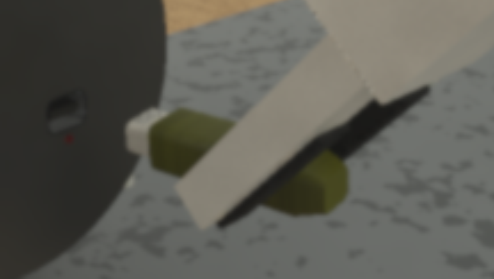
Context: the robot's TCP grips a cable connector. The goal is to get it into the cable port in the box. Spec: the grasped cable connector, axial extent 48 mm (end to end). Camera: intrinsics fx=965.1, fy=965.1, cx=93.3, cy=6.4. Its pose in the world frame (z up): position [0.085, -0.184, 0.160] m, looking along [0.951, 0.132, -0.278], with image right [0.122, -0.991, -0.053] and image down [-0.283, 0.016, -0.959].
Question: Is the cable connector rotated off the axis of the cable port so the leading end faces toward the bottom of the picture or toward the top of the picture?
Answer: down
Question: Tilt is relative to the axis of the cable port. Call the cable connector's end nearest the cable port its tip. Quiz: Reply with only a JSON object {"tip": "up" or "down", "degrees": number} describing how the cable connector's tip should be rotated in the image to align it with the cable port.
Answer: {"tip": "up", "degrees": 2.7}
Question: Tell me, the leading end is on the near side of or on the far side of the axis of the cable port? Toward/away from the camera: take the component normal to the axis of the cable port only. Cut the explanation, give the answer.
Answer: far side
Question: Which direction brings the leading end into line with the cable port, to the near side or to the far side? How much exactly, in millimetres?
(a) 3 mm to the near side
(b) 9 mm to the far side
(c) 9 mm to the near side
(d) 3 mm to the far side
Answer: c
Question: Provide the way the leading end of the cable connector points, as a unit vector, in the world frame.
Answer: [0.58, 0.81, 0.00]
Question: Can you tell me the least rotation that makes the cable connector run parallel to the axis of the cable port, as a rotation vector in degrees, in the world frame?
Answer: [0, 0, -5]
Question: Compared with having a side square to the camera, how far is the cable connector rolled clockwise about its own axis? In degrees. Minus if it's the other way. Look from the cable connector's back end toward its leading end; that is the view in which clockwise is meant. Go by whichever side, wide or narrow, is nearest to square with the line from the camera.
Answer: -32.9
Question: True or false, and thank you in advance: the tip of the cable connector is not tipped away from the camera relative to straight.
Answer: True
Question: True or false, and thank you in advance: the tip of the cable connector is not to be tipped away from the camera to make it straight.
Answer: False
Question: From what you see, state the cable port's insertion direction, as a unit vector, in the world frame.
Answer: [0.65, 0.76, 0.00]
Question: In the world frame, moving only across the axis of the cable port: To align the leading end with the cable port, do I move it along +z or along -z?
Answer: +z
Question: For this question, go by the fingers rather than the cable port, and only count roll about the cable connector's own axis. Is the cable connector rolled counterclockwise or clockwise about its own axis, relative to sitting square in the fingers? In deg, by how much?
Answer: counterclockwise, 2.9°
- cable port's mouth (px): (66, 112)
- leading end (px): (141, 129)
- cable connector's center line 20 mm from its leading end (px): (214, 152)
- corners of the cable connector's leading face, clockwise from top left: (124, 123), (155, 106), (157, 135), (127, 153)
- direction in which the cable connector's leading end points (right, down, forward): [-0.74, -0.15, 0.66]
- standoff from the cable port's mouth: 15 mm
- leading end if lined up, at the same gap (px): (112, 129)
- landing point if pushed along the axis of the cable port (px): (95, 112)
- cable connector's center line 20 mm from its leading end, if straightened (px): (209, 154)
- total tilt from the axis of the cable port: 5.1°
